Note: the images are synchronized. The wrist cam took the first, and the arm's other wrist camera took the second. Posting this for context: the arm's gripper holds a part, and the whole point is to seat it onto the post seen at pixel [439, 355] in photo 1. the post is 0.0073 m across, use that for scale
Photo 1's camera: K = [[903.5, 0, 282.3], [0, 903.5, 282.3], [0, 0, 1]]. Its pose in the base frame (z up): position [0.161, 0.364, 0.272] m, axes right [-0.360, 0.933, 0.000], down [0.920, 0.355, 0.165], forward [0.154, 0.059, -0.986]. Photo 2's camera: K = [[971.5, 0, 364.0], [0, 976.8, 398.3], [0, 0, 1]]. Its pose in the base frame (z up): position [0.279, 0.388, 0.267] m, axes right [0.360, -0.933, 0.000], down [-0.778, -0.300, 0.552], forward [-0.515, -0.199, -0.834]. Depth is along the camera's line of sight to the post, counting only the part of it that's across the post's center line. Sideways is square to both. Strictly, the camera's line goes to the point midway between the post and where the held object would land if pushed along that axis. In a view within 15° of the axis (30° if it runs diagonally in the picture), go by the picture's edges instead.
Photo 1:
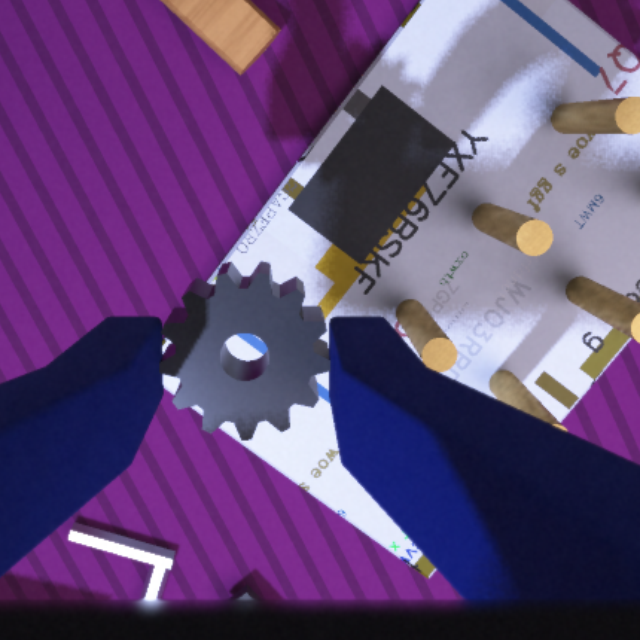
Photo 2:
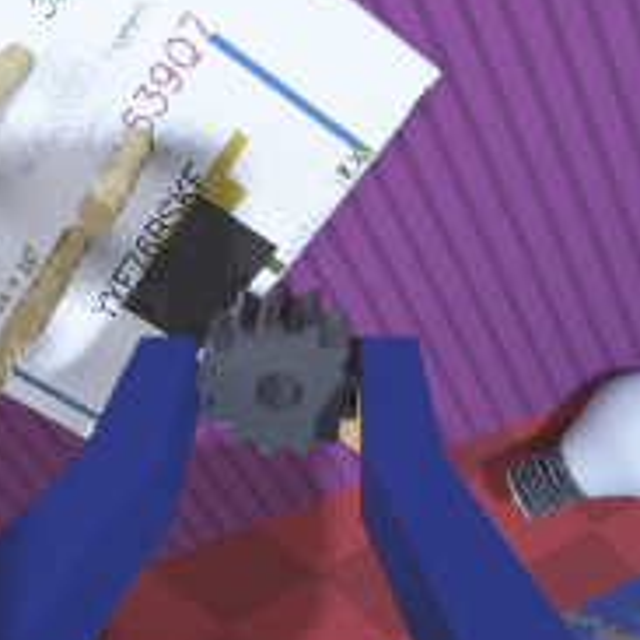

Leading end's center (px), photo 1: (247, 338)
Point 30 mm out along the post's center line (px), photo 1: (469, 397)
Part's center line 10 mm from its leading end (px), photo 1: (245, 353)
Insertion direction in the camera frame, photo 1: [0.00, -0.17, 0.99]
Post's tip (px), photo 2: (95, 217)
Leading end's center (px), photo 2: (284, 351)
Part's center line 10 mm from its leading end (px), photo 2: (280, 383)
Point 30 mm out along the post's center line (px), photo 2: (54, 289)
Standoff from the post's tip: 31.8 mm
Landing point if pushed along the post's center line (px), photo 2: (295, 268)
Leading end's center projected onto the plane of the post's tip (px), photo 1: (253, 303)
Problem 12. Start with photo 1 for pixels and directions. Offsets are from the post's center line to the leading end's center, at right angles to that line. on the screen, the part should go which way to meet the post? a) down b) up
a
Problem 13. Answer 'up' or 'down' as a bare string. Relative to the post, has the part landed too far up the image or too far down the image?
up
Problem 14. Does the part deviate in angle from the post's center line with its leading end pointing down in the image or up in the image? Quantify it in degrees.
0°
